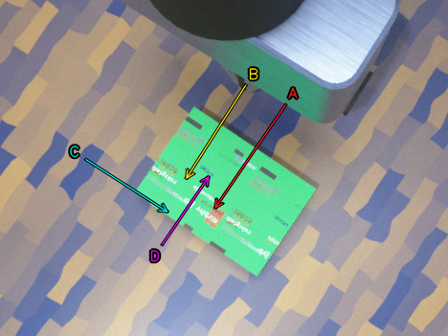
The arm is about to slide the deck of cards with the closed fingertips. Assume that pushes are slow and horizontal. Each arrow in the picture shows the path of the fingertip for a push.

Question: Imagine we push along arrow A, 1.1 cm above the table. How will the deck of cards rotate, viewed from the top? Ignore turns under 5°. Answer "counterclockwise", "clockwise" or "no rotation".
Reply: no rotation
